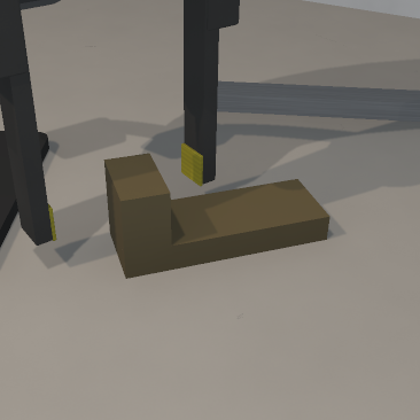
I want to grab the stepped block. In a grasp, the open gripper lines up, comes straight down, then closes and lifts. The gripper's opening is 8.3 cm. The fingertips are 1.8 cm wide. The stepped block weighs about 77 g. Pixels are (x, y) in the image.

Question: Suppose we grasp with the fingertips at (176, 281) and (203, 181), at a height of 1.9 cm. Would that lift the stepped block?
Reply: No
